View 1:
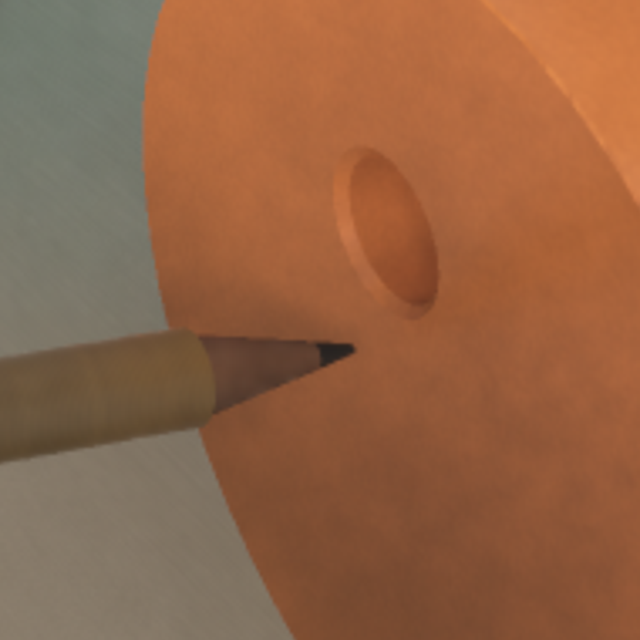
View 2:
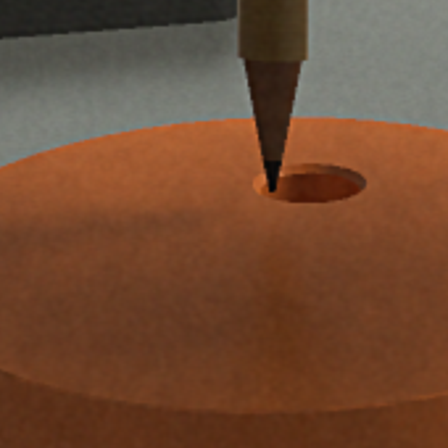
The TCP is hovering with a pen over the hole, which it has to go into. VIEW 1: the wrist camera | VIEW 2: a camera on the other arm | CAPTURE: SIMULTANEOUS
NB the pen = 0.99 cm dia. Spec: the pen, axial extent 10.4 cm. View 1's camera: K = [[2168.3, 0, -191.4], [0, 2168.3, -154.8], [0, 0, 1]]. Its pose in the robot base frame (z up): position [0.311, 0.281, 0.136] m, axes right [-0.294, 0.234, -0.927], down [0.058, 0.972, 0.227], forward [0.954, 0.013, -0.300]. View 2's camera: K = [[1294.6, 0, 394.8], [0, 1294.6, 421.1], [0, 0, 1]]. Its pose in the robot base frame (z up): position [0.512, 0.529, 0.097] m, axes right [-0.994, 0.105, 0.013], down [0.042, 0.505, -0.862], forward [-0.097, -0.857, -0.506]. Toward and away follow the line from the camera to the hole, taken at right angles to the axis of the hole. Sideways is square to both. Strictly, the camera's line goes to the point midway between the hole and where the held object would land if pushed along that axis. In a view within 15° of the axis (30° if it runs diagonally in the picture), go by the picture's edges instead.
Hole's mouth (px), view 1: (384, 232)
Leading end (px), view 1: (352, 349)
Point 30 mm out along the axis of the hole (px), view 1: (119, 320)
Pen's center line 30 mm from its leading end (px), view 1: (90, 394)
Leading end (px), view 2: (272, 191)
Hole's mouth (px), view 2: (309, 182)
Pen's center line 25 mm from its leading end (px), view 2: (273, 13)
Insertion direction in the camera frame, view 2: [-0.01, 0.86, 0.51]
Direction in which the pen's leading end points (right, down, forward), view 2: [-0.04, 0.93, 0.36]
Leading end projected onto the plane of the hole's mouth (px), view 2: (273, 212)
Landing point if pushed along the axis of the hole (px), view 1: (379, 339)
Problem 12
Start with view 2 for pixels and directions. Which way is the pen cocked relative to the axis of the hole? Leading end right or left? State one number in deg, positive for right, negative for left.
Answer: -2
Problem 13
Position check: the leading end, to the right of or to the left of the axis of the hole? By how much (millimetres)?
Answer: Left, 5.7 mm
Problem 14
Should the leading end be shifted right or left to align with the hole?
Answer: Right
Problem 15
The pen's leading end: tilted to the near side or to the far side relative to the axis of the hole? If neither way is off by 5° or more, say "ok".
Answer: Near side
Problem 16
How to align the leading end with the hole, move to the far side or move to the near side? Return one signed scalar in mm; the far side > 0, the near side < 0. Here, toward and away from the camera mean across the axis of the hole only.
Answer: 12.2
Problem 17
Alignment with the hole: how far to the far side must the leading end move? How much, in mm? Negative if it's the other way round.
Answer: 12.2
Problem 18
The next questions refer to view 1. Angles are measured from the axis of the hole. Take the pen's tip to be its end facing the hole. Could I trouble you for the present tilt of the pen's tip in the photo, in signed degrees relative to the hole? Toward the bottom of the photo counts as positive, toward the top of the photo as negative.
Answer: +8°
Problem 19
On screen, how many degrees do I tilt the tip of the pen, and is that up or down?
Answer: 8°, up
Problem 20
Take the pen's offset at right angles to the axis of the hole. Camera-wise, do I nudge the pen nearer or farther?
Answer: nearer
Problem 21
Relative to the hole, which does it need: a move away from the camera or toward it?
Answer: toward
